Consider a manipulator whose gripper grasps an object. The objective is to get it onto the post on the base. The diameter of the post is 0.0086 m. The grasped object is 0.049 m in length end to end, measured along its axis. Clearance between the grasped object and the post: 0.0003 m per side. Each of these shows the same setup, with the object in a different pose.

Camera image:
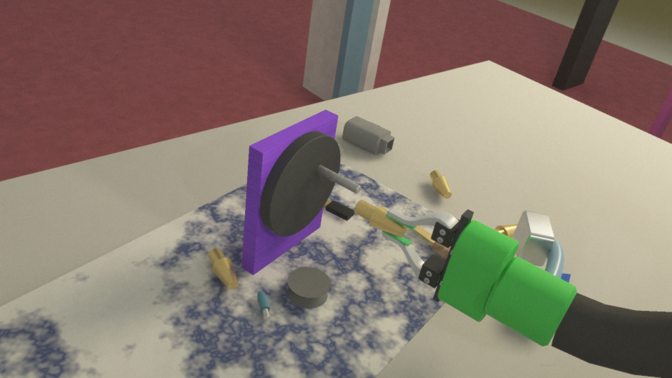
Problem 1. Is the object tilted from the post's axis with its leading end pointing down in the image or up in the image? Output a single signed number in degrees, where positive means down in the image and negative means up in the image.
-1
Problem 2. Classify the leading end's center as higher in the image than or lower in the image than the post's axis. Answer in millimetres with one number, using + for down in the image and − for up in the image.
+13
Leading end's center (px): (358, 206)
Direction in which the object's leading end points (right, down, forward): [-0.78, -0.44, 0.44]
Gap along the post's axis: 15 mm

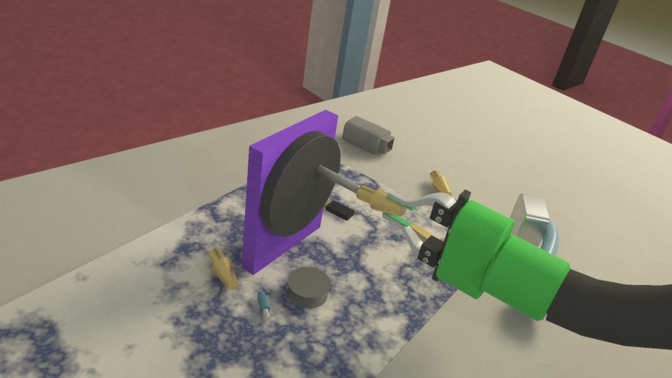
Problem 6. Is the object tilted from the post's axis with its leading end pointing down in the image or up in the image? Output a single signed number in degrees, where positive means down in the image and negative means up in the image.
+3
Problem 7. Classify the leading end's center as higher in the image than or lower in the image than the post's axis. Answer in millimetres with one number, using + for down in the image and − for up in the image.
+1
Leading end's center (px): (360, 192)
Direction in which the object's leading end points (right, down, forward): [-0.74, -0.34, 0.58]
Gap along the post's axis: 4 mm

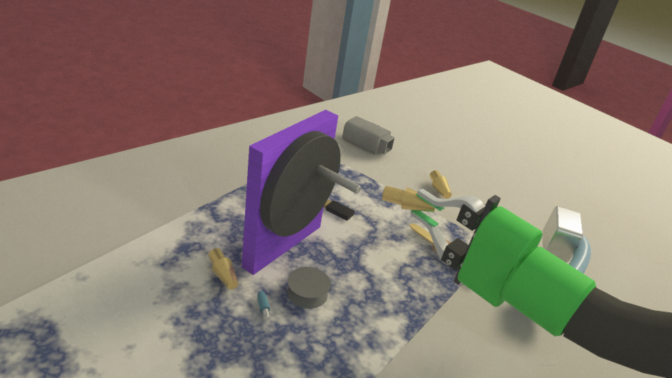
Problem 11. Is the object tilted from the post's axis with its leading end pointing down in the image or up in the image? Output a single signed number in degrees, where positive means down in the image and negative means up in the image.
+13
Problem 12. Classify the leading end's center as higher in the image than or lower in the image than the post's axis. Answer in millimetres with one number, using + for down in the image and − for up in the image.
-9
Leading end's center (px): (384, 192)
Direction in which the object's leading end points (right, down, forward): [-0.93, -0.25, 0.27]
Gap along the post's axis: 25 mm

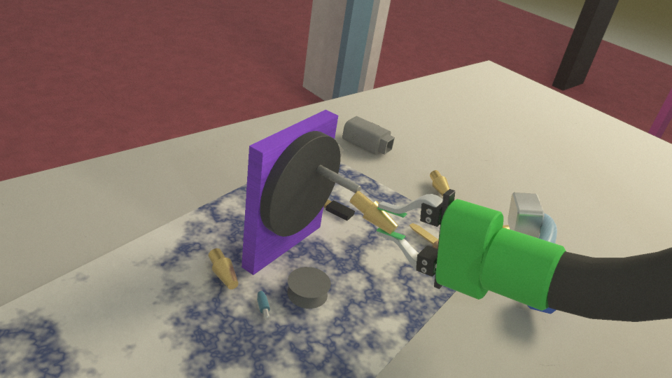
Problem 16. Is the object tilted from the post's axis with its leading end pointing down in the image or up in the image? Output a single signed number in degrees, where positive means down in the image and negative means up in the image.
-11
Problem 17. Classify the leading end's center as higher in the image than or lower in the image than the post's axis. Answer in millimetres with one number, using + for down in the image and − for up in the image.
+7
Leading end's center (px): (354, 196)
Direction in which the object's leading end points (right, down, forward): [-0.73, -0.62, 0.28]
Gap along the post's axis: 2 mm

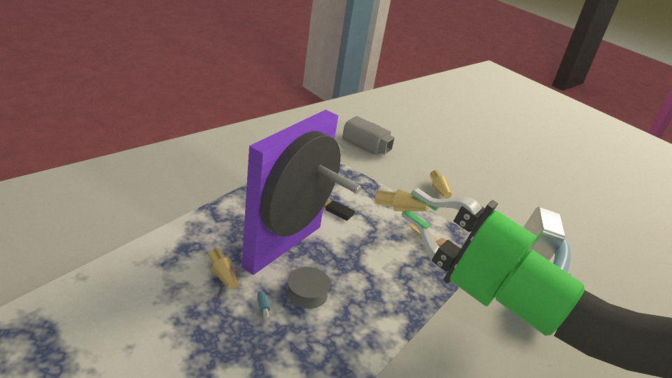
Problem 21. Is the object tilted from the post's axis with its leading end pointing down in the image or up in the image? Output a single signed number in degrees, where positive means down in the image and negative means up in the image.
+17
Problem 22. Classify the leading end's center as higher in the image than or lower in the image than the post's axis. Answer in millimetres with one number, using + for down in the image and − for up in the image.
-2
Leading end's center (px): (377, 197)
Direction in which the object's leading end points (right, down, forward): [-0.90, -0.15, 0.42]
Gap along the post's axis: 19 mm

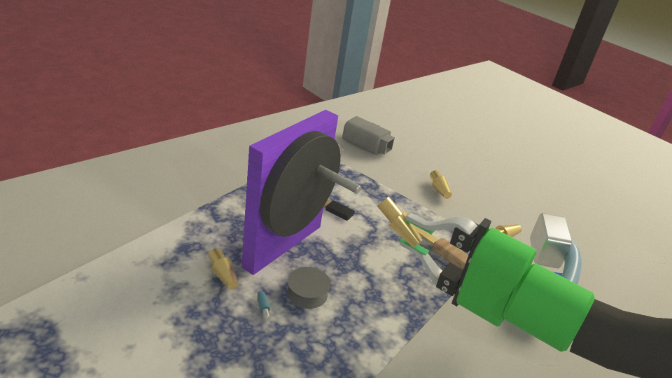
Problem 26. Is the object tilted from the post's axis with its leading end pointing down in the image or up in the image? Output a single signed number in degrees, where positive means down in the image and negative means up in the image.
-23
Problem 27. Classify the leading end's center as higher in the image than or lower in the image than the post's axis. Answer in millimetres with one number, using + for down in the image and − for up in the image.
-1
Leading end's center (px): (382, 201)
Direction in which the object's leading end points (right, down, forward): [-0.63, -0.77, 0.09]
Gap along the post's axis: 32 mm

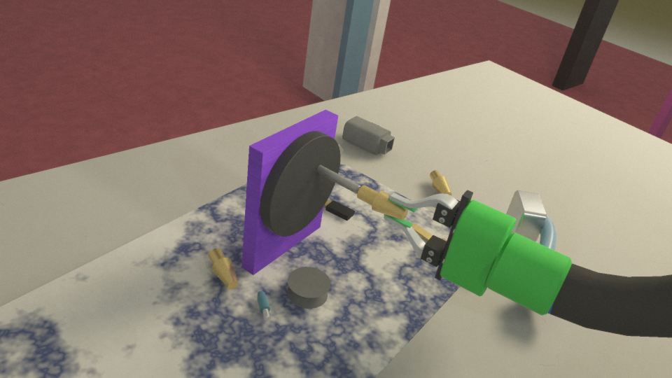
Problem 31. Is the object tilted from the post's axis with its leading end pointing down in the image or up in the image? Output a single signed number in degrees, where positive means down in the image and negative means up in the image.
0
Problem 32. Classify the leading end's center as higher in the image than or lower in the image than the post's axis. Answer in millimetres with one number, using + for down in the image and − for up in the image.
0
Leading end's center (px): (361, 191)
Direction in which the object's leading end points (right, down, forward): [-0.79, -0.43, 0.43]
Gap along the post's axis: 3 mm

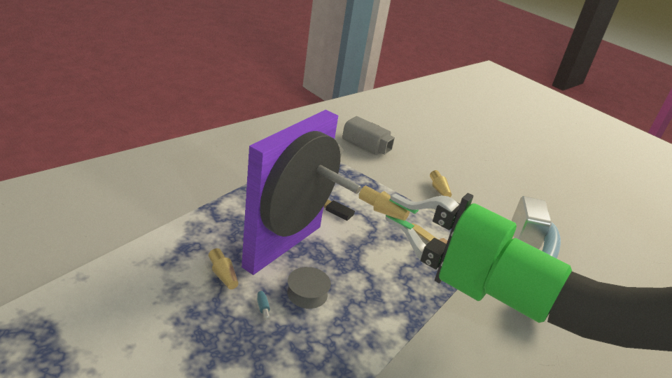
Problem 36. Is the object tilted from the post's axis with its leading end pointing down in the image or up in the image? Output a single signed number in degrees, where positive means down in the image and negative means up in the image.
0
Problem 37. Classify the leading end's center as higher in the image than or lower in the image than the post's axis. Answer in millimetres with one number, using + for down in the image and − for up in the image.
0
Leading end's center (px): (362, 192)
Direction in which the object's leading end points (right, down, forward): [-0.79, -0.43, 0.43]
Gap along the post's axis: 5 mm
